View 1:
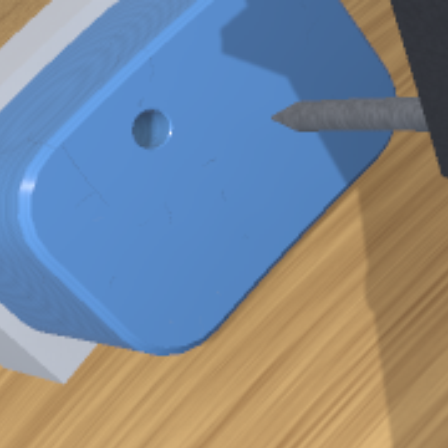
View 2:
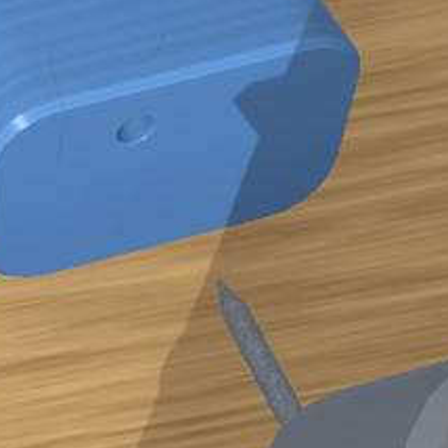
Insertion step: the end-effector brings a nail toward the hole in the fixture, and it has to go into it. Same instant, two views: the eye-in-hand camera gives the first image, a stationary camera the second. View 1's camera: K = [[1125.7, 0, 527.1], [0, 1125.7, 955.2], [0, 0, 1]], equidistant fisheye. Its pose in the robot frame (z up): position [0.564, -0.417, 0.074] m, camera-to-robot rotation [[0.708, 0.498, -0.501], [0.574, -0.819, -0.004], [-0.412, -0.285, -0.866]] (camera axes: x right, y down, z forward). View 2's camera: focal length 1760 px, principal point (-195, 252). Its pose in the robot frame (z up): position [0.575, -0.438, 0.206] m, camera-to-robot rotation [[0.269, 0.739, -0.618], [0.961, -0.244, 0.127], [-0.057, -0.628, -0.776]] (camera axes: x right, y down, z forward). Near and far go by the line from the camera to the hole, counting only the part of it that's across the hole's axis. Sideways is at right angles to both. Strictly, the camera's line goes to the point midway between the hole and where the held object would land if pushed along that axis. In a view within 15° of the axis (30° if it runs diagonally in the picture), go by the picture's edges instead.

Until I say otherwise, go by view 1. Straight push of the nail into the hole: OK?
Yes. It's lined up and straight, so slide it straight in.
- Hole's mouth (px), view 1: (152, 129)
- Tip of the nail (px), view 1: (273, 117)
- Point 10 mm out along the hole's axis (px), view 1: (192, 124)
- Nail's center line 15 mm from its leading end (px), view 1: (361, 114)
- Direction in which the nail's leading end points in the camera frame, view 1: [-0.71, -0.51, 0.49]
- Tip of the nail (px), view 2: (218, 281)
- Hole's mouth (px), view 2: (135, 130)
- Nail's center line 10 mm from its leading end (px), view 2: (252, 344)
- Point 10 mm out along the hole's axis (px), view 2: (165, 184)
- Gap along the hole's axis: 27 mm
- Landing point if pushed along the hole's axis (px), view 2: (135, 130)
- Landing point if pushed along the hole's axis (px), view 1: (152, 129)
